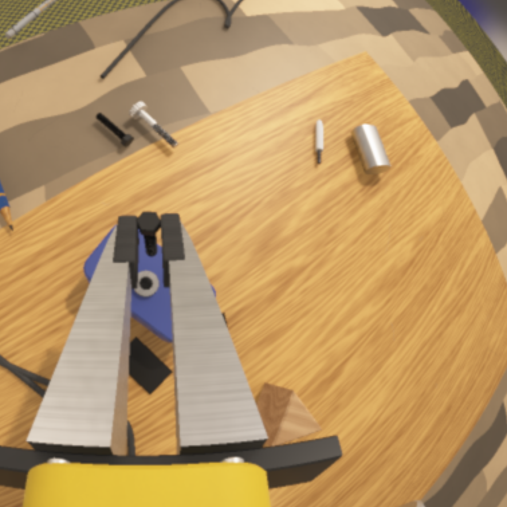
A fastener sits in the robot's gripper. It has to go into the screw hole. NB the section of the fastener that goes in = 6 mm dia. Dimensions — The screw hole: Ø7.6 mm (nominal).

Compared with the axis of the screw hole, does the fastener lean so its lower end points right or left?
right

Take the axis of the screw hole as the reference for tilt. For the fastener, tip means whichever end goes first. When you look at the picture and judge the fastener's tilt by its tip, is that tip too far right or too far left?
The tip is too far right.

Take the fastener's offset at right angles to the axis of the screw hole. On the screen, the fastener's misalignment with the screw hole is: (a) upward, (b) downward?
(a) upward

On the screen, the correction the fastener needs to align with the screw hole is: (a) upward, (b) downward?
(b) downward

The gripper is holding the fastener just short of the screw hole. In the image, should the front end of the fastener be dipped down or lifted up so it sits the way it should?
up
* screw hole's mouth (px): (146, 283)
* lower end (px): (151, 251)
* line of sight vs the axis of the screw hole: 10°
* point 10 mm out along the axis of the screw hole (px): (147, 280)
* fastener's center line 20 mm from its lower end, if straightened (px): (156, 241)
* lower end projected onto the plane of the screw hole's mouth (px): (146, 262)
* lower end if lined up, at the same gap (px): (151, 275)
